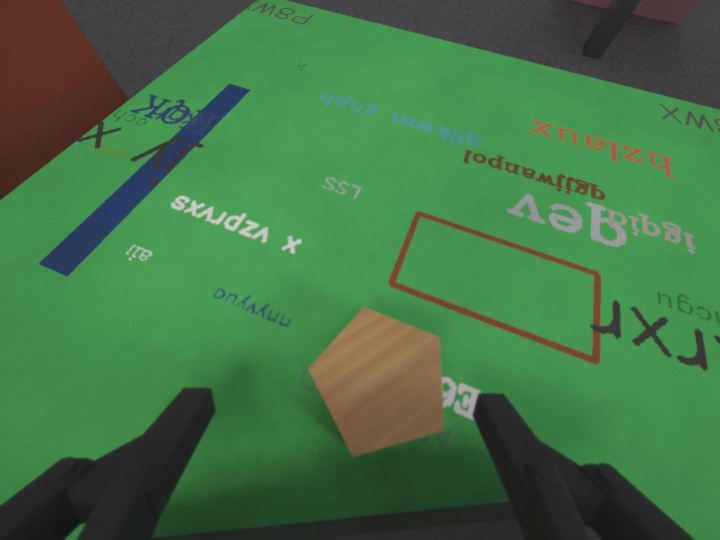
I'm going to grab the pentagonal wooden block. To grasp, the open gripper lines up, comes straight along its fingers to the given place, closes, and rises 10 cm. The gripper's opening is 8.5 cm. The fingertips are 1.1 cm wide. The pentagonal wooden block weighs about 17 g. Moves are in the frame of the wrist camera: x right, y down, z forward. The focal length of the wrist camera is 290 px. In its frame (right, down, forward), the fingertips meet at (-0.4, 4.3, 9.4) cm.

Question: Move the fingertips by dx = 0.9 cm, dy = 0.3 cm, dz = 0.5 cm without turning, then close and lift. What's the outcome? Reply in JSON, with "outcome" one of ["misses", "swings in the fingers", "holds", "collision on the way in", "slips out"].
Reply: {"outcome": "holds"}

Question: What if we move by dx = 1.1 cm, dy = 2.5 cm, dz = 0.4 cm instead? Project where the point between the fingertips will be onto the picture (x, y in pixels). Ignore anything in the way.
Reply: (379, 472)
